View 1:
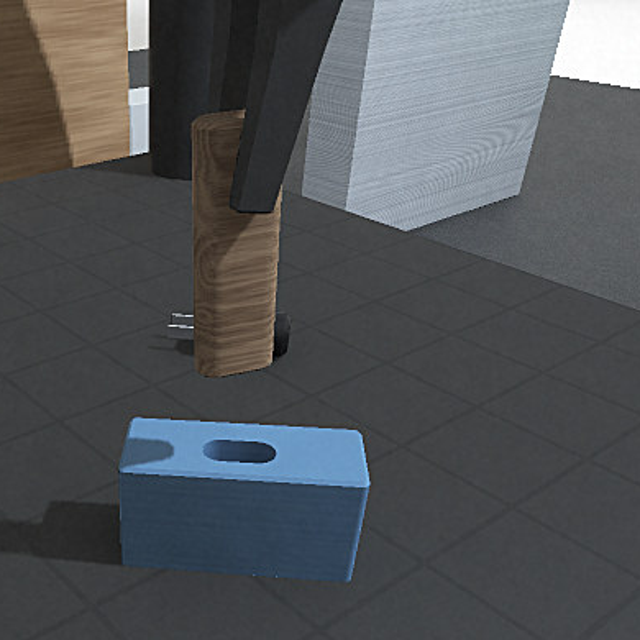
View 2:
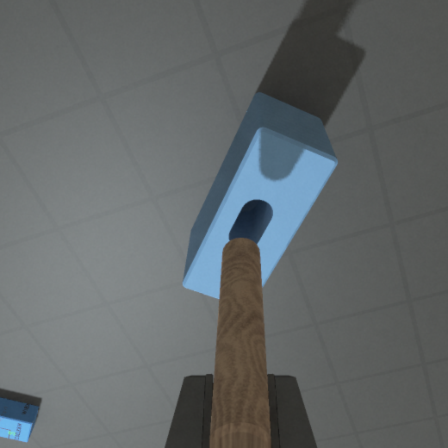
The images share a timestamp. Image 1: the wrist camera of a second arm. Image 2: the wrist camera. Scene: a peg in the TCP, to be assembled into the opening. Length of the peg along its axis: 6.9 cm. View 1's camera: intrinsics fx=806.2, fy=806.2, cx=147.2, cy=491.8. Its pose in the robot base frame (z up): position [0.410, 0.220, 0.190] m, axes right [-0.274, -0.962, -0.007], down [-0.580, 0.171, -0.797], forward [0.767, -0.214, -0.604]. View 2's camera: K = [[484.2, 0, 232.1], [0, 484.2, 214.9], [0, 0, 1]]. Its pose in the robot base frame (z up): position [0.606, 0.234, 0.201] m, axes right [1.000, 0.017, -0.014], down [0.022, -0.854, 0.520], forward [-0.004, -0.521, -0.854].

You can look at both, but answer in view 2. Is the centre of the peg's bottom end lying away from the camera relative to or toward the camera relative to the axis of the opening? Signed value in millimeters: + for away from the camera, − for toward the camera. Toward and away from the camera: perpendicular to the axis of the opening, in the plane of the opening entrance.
-5.7
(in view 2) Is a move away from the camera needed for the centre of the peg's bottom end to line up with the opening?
Yes
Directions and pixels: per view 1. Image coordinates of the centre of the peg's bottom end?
(233, 366)
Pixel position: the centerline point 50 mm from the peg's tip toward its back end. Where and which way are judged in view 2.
(240, 389)
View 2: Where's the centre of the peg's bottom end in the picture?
(241, 266)
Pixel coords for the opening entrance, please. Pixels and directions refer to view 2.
(250, 225)
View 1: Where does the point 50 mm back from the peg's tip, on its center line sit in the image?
(237, 195)
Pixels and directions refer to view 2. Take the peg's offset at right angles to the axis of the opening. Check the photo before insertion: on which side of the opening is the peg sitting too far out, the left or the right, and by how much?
The left, 3.6 mm
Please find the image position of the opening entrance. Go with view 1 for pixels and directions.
(239, 451)
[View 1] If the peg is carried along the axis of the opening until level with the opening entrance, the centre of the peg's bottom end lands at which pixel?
(227, 460)
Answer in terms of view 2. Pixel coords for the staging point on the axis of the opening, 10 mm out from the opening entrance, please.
(251, 239)
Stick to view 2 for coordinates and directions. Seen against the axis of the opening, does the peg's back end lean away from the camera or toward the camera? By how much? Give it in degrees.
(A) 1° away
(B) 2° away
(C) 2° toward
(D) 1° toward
C
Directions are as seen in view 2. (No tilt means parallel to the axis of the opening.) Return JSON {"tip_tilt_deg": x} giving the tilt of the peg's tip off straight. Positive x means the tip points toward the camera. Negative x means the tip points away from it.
{"tip_tilt_deg": -2}
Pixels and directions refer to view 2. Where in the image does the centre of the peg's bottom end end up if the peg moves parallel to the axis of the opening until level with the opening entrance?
(240, 212)
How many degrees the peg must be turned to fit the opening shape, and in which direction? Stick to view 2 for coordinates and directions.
23° clockwise
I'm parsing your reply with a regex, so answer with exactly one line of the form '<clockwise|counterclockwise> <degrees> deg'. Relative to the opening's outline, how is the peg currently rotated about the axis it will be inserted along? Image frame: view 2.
counterclockwise 23 deg
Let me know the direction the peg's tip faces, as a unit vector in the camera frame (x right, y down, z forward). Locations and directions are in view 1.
[0.05, 0.79, 0.62]
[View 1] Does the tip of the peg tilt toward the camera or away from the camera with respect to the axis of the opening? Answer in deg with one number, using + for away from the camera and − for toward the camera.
1
